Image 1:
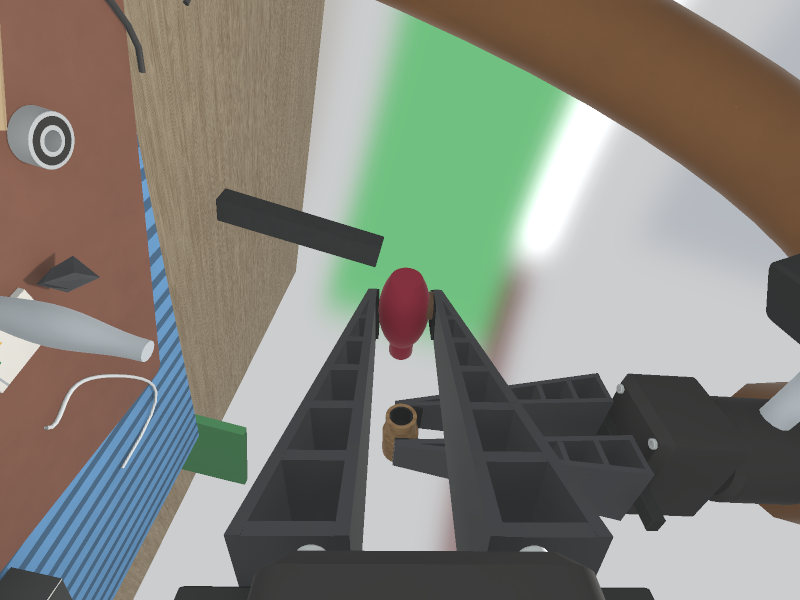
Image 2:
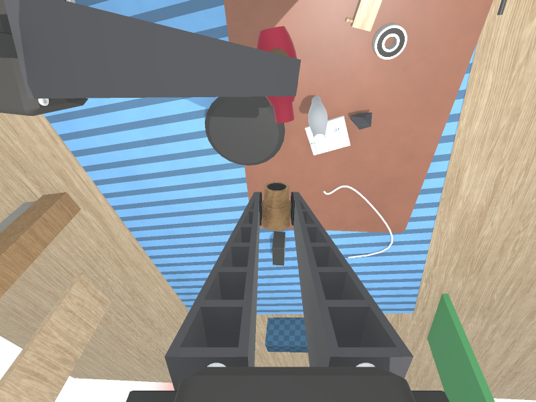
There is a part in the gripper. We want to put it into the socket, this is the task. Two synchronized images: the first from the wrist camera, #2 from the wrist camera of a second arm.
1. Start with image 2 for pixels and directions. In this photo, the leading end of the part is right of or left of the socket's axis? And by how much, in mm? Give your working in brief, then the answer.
Tip at [285, 120], socket at [276, 186]
Gap along the axis ≈ 38.8 mm
Pushed straight in, it lands at [283, 185]
Its miss has a component of 6.7 px right
Scale that way ≈ 1.64 px/mm
Offset = 6.7 / 1.64 = 4.1 mm
Final answer: right, 4.1 mm
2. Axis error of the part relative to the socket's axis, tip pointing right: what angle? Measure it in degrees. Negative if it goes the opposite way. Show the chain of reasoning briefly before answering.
Tip at [285, 120]
30 mm back along its center line: [276, 60]
If it were straight, that would be at [286, 59]
The difference has a component of 10.1 px left
At about 1.99 px/mm, that's 10.1 / 1.99 = 5.1 mm
Its tail end leans asin(5.1 / 30) = 10° that way, so its tip points right
Final answer: 10
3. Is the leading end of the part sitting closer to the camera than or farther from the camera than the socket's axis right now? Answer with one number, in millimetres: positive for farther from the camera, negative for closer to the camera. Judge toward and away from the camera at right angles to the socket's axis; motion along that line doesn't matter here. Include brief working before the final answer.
Image 2: tip at [285, 120], socket at [276, 186]
Image 1: tip at [400, 351], socket at [401, 415]
Let g be the gap along the axis, d the offset away from image 2's camera, and s the offset to the right in image 2
s ≈ 4.1 mm
In image 2 it looks 36.3 mm out along the axis: 0.92 g + 0.4 d - 0.01 s = 36.3
In image 1 it looks -1.9 mm across the axis (right is positive): -1.0 d = -1.9
Solving: g = 38.7 mm, d = 1.9 mm
Final answer: 1.9
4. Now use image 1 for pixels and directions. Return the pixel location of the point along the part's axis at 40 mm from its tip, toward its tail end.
[406, 285]
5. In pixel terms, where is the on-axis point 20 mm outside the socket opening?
[402, 387]
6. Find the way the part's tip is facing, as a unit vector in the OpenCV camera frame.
[-0.05, 0.71, 0.70]
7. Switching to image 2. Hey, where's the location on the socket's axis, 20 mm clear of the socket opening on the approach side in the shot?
[277, 154]
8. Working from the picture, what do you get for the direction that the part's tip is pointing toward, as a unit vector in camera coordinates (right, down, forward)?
[0.17, 0.87, 0.45]
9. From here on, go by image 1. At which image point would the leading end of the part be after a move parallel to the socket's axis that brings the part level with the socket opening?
[397, 409]
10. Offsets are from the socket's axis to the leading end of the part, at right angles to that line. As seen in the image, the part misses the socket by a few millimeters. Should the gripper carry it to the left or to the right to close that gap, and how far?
To the right, 1.9 mm
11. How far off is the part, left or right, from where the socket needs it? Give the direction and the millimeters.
1.9 mm left
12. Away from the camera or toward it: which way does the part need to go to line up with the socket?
toward
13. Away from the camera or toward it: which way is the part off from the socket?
away
